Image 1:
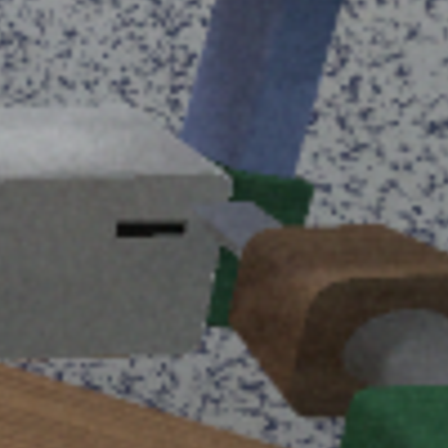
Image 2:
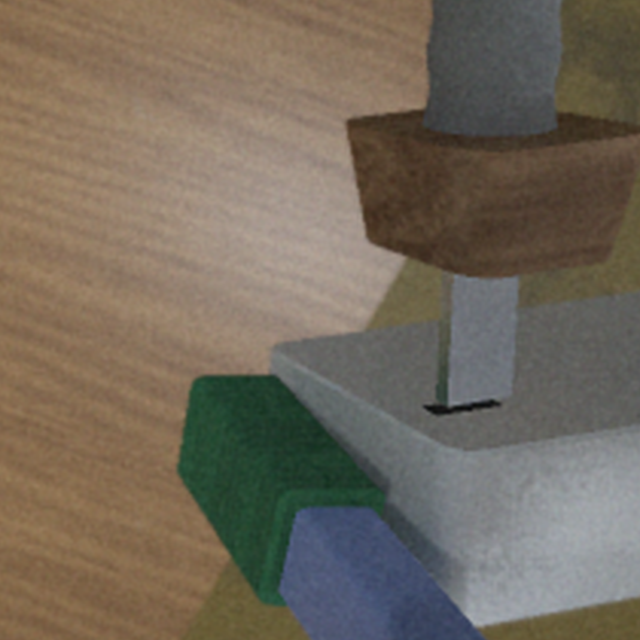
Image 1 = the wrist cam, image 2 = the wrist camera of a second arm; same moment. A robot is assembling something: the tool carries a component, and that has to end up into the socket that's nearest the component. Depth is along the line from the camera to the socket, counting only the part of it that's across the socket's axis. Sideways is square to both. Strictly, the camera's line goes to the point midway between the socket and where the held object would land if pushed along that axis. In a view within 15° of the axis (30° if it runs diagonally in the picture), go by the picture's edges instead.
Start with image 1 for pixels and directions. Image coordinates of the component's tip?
(216, 207)
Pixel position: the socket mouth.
(150, 229)
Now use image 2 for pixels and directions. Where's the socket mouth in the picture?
(462, 406)
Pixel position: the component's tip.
(473, 398)
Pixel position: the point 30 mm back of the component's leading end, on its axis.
(492, 37)
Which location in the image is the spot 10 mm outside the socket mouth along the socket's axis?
(470, 298)
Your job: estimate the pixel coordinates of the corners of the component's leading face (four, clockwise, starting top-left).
(435, 401), (499, 390), (511, 396), (447, 407)
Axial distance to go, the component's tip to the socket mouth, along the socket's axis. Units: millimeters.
3.3 mm
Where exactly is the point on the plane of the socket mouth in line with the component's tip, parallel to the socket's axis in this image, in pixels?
(470, 436)
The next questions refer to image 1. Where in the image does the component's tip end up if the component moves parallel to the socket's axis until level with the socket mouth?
(195, 190)
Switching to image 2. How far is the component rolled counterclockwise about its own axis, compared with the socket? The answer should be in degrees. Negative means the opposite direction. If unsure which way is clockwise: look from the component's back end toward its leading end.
0
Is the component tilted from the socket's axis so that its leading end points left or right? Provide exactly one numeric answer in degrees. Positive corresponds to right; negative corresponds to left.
1
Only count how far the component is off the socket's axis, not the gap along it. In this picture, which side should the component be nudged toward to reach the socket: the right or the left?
It should be nudged toward the left.
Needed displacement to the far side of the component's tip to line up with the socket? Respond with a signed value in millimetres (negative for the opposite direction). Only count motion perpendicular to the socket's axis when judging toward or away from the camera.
5.4
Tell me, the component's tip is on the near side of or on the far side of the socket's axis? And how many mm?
Near side, 5.4 mm
